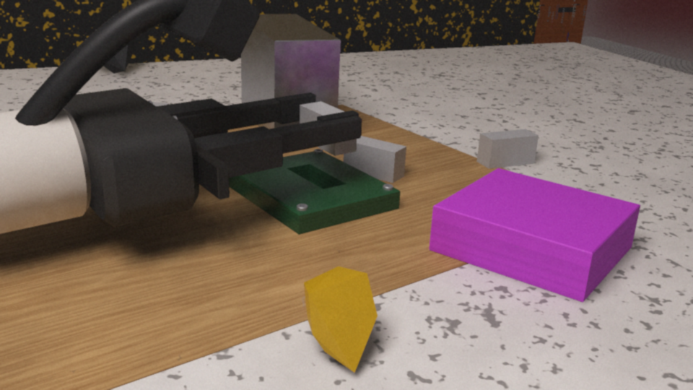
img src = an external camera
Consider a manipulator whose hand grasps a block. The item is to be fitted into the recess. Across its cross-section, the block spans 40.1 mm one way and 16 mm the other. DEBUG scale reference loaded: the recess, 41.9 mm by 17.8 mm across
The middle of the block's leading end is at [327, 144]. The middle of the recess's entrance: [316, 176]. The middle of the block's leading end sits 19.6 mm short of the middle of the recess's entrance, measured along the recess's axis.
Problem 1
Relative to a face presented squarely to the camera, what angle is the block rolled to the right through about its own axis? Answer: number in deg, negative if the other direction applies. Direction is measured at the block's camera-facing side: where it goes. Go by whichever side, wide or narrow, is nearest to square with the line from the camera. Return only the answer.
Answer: +33.7

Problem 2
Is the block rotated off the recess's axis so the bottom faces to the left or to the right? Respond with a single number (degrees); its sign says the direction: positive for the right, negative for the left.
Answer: +1.2

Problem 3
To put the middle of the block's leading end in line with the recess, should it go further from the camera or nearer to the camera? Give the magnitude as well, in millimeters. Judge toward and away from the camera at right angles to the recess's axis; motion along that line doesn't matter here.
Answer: Nearer, 5 mm

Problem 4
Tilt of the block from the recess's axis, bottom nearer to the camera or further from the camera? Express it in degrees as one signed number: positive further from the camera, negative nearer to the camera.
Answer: +0.7

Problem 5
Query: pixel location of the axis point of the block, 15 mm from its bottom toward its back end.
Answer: [327, 121]

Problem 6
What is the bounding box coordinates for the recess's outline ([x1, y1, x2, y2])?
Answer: [286, 163, 346, 189]

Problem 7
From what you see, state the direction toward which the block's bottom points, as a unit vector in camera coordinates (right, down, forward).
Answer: [-0.02, 0.92, 0.40]

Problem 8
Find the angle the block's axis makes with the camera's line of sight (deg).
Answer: 71.1°

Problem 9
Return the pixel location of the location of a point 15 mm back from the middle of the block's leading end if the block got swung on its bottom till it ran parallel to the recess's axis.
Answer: [328, 121]

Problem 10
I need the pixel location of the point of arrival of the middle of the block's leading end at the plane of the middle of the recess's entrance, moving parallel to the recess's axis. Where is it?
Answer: [326, 173]

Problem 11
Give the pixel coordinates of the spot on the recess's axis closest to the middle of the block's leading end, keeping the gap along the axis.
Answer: [316, 146]
